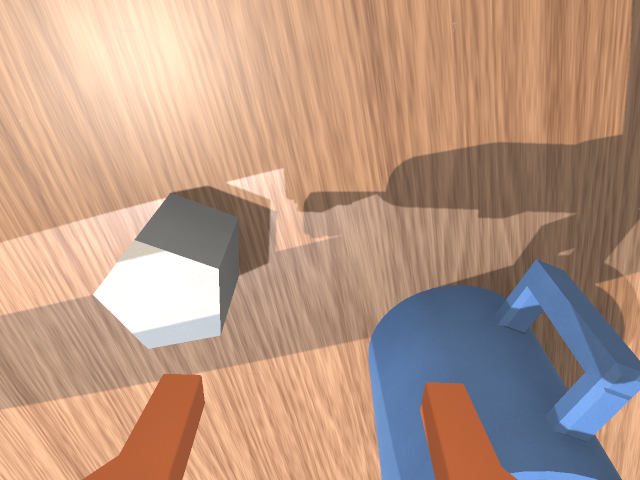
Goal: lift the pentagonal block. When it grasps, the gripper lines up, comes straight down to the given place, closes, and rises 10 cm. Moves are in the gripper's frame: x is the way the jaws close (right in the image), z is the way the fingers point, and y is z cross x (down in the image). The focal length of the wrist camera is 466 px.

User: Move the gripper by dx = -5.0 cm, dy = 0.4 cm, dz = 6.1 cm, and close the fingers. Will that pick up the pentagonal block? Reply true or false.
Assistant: true

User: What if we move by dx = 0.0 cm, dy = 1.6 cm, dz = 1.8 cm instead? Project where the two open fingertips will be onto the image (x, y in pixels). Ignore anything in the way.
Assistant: (222, 384) and (404, 390)

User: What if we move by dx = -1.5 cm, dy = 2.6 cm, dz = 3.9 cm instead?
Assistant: (192, 359) and (349, 364)

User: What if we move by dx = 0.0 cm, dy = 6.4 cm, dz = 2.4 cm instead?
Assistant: (234, 467) and (386, 472)
